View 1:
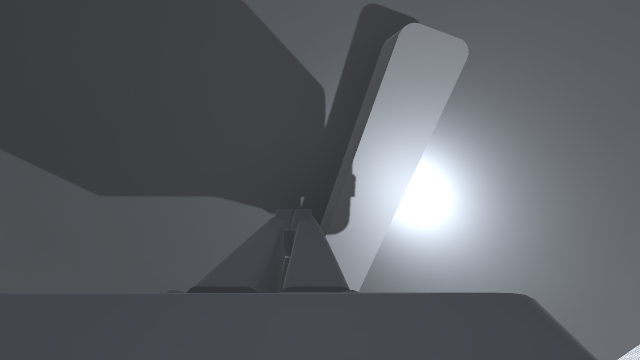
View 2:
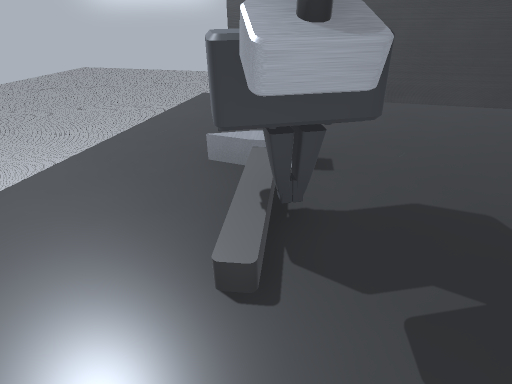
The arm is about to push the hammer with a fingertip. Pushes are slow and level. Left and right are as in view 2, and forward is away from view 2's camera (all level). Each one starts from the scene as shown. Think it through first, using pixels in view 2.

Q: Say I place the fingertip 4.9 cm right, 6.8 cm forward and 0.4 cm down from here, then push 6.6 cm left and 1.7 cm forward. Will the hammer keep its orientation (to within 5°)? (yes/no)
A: Center of mass: [269, 152]
Path: [337, 164] to [264, 158]
Looking along the push, its line passes 0.1 cm left of the center of mass.
That leaves almost no lever to turn it.
Answer: yes

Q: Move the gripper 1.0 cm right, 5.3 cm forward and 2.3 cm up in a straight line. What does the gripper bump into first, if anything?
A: Path of the gripper's tip: [290, 198] to [297, 142]
Height above the table: 1.1 cm to 3.4 cm
Nothing is in the way.
Answer: Nothing

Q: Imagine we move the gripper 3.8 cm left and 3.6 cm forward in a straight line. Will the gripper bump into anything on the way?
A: Path of the gripper's tip: [290, 198] to [239, 177]
Height above the table: 1.1 cm to 1.1 cm
After 0.4 cm, a finger hits the hammer at [271, 182].
Answer: Yes

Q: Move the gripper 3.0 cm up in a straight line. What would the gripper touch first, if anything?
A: Path of the gripper's tip: [290, 198] to [291, 160]
Height above the table: 1.1 cm to 4.1 cm
Nothing is in the way.
Answer: Nothing
